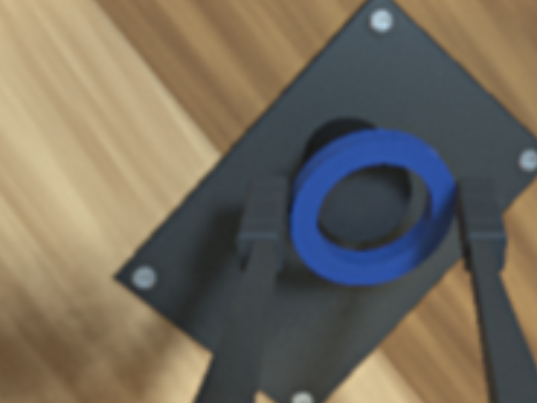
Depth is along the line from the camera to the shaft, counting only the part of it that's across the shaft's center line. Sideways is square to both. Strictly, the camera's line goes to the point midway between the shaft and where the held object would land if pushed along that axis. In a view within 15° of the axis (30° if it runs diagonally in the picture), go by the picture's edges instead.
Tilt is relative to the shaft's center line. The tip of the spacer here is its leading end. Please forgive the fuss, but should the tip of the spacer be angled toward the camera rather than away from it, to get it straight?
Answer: No
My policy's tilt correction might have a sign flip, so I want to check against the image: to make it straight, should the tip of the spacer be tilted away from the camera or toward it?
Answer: The tip should be tilted away from the camera.
